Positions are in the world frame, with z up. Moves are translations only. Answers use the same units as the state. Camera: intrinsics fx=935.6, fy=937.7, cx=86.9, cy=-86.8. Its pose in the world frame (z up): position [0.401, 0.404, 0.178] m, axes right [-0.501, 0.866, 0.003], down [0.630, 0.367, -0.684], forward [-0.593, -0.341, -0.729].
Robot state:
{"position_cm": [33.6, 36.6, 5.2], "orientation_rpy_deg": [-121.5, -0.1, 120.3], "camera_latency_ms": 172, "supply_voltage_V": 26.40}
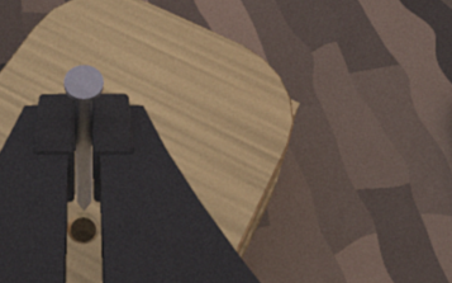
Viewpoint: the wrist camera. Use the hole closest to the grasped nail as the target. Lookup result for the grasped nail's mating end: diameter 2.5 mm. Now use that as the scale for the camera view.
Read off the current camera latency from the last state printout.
172 ms
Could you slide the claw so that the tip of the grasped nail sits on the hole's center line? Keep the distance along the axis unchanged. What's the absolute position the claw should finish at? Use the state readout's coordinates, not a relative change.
[33.6, 36.6, 5.2]
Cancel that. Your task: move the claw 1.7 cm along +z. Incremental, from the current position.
[0.0, 0.0, 1.7]
